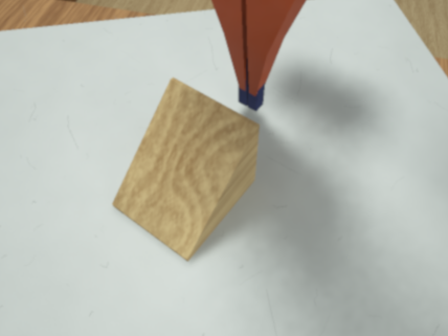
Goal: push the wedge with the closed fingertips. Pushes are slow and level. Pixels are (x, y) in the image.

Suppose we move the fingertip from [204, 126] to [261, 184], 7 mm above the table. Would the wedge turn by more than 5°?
Yes
